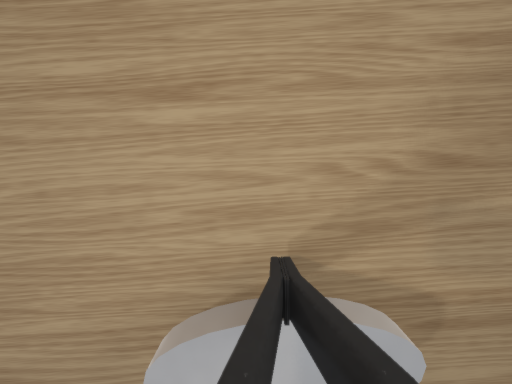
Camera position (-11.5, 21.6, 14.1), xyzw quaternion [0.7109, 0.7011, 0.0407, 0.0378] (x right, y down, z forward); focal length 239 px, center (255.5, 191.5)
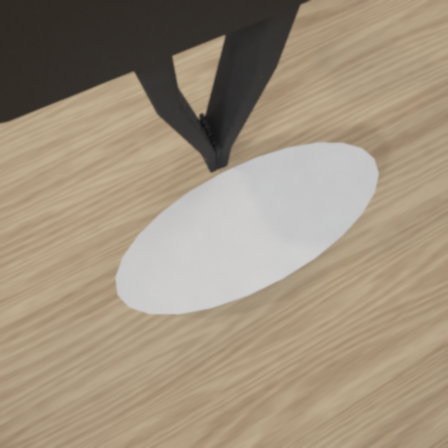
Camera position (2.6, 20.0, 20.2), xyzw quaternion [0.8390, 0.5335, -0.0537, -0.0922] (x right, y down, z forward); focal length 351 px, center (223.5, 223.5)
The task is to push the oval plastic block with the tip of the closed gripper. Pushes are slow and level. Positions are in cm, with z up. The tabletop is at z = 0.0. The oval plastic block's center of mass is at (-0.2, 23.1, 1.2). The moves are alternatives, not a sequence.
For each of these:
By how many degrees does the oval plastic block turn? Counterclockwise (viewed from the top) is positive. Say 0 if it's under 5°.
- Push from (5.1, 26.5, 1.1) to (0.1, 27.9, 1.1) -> 24
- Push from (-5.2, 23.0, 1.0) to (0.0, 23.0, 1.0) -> 0
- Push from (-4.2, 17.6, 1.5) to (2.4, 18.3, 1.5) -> 36
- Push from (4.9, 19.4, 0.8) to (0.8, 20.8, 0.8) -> -15
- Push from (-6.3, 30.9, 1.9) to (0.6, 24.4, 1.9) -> -26
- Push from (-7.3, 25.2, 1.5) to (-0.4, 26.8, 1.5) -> -28
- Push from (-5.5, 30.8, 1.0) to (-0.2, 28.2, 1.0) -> -19
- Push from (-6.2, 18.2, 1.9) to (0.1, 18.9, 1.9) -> 25
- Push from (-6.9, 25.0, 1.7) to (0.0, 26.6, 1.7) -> -31
